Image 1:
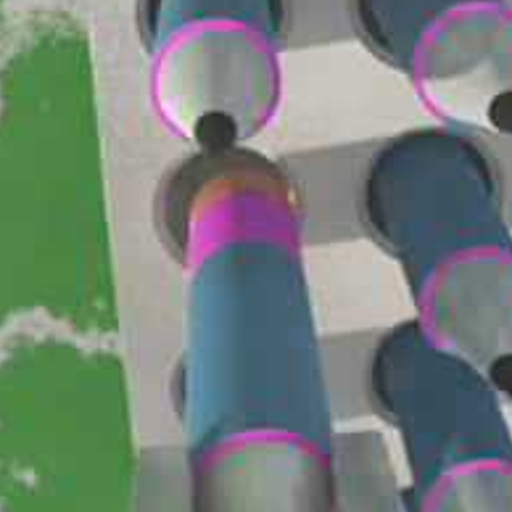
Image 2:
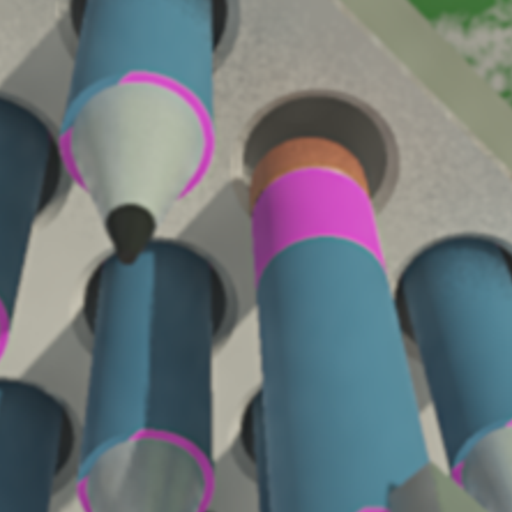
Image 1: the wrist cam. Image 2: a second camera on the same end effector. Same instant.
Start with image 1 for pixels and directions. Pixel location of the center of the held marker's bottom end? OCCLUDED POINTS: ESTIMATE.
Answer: [242, 217]
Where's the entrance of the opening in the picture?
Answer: [228, 211]
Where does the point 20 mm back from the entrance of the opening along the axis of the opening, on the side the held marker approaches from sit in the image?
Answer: [230, 259]
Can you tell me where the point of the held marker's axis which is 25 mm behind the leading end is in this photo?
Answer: [247, 280]
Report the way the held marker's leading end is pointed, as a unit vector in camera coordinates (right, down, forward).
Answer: [-0.09, -0.27, 0.96]
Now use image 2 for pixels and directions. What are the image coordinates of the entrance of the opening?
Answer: [315, 167]
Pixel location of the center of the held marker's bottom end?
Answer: [307, 188]
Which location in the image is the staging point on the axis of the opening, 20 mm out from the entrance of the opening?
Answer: [326, 232]
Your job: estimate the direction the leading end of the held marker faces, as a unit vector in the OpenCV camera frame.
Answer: [-0.15, -0.42, 0.89]
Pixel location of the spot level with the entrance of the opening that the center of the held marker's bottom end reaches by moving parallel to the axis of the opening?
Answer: [305, 177]
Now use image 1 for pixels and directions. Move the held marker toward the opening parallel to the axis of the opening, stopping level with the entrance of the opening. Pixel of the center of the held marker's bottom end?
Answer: [241, 209]
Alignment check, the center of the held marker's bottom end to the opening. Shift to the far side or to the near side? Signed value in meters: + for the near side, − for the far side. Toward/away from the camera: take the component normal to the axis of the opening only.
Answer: -0.0002
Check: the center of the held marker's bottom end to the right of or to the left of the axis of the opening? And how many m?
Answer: Right, 0.0021 m
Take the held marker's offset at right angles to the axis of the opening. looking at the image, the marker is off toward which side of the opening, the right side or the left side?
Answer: the right side
